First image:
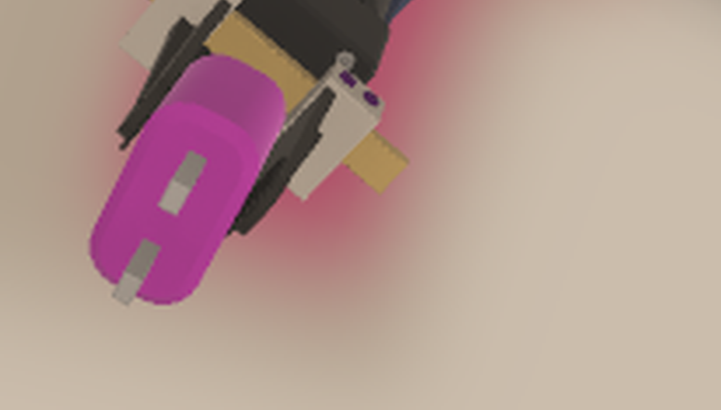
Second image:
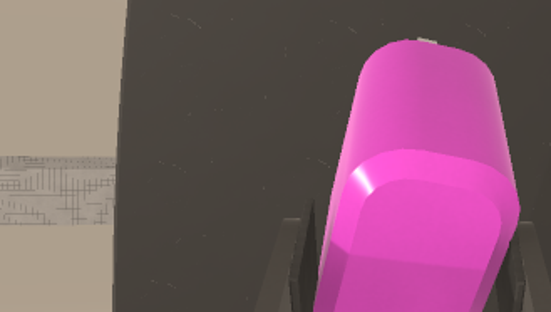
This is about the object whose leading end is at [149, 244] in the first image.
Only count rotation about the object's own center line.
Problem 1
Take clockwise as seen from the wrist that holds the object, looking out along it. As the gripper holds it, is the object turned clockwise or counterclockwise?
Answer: clockwise

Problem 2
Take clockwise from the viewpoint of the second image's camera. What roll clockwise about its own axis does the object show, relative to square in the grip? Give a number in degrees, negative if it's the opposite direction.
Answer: 13
